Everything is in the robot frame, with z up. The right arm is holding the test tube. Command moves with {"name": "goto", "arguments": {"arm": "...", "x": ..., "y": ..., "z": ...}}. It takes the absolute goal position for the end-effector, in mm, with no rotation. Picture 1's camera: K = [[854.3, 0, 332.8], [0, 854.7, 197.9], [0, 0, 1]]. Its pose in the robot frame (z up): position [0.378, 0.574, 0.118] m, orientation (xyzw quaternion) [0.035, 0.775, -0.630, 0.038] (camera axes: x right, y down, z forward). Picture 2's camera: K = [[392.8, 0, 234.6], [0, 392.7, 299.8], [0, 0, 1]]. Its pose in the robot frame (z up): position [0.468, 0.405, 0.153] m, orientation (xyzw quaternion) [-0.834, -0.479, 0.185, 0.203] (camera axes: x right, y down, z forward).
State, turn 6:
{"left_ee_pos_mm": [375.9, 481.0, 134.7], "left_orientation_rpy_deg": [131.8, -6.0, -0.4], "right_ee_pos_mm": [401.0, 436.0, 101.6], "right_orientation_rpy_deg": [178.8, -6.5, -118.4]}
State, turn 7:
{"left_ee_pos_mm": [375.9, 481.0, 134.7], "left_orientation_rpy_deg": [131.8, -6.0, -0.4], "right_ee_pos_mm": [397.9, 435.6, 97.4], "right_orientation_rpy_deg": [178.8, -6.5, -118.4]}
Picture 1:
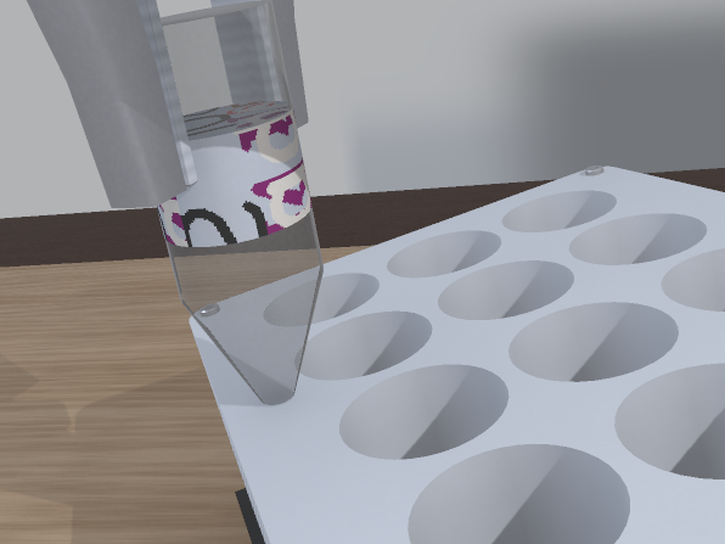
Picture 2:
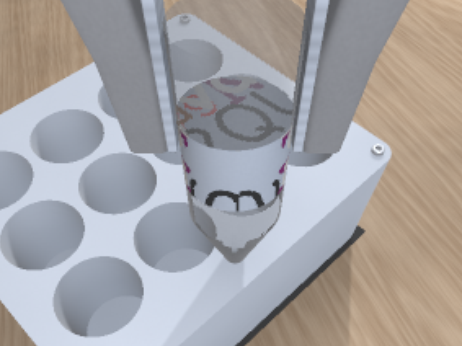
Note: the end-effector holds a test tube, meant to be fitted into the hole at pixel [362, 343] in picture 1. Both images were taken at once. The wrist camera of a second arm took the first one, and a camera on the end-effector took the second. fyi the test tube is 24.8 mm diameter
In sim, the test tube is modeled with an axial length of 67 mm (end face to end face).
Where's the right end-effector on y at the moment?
435.6
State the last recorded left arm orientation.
[131.8, -6.0, -0.4]
